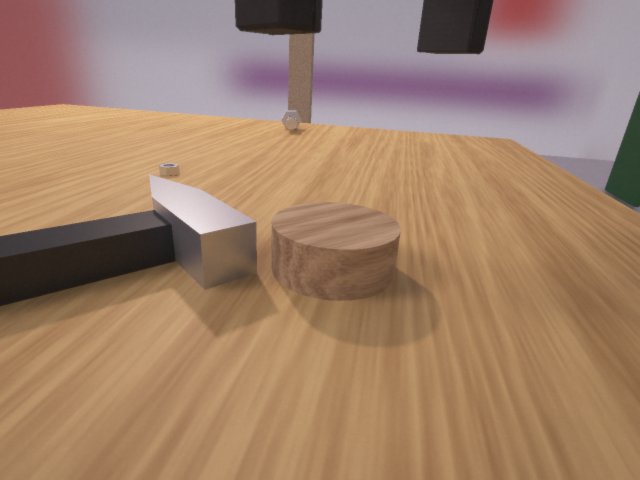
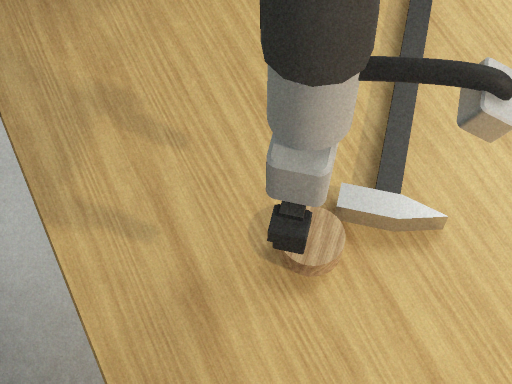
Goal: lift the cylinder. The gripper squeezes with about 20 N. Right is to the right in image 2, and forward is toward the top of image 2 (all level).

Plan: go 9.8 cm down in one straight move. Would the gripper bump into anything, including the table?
Yes.
